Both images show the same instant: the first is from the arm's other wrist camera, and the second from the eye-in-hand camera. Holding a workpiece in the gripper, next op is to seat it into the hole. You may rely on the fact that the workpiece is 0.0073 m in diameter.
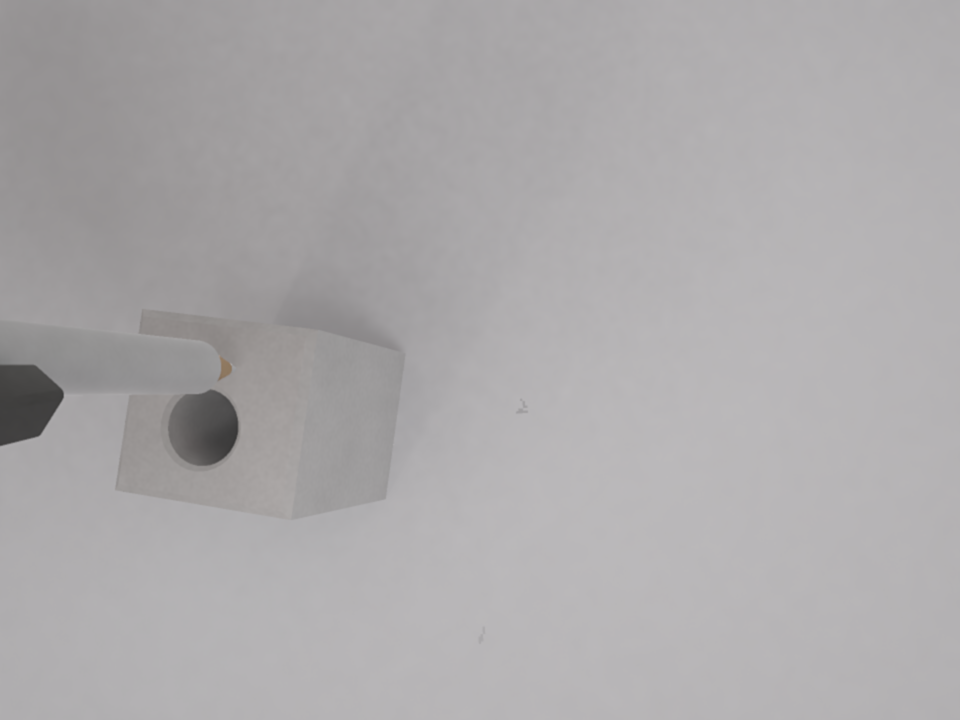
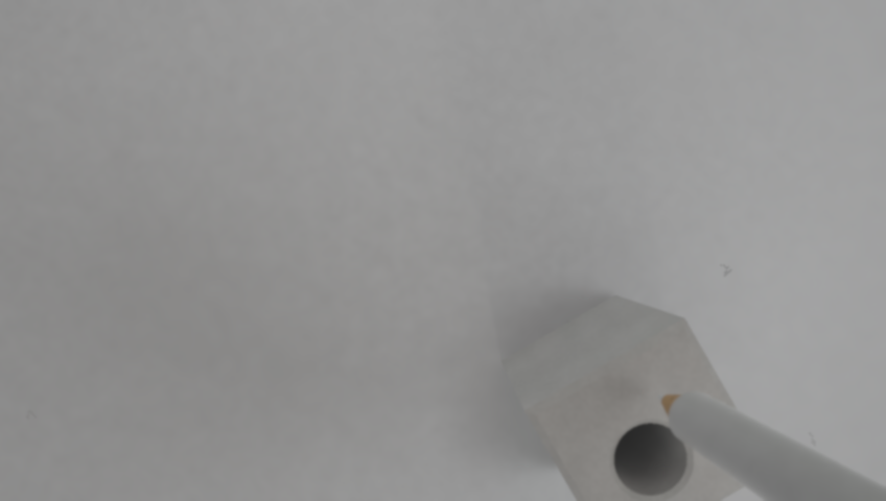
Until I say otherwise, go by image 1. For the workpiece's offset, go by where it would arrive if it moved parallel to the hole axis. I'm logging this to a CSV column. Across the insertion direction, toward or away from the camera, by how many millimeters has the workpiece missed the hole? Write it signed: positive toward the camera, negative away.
6
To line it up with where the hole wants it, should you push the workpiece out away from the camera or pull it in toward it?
Push out
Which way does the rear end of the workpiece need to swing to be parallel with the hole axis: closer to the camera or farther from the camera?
farther
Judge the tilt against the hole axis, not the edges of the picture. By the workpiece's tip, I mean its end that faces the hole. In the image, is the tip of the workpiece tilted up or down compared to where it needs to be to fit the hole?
up
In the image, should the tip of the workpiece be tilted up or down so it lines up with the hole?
down
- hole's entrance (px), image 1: (200, 427)
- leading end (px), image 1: (234, 369)
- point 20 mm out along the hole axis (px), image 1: (122, 426)
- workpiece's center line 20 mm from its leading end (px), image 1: (166, 365)
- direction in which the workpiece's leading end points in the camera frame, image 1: [0.17, 0.04, 0.98]
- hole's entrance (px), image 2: (651, 460)
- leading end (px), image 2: (660, 396)
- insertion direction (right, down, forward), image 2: [0.00, -0.02, 1.00]
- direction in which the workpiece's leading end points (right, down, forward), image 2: [-0.07, -0.02, 1.00]
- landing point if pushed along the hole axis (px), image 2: (654, 392)
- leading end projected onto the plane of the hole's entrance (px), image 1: (244, 370)
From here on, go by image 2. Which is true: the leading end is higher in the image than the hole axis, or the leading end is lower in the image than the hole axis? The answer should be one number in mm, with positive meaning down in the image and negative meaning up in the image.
-11
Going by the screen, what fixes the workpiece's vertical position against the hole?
Bring it lower
